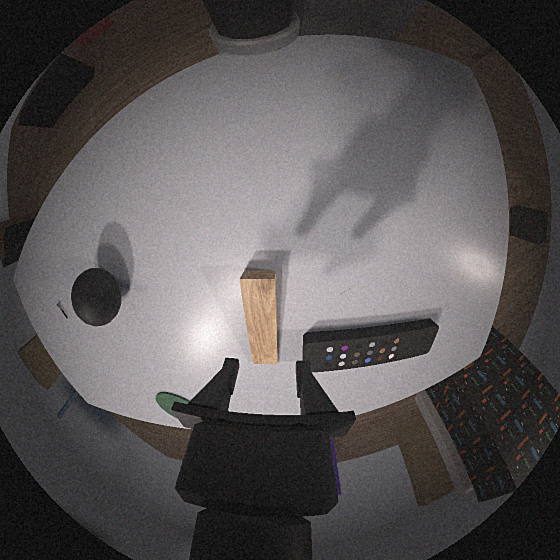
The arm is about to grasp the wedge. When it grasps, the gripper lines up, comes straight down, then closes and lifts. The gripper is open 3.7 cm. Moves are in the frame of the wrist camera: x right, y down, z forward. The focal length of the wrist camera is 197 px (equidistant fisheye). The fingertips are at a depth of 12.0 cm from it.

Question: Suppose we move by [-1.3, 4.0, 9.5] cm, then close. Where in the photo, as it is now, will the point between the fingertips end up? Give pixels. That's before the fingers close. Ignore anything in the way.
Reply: [261, 360]

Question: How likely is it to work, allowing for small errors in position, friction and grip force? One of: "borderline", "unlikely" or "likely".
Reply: borderline
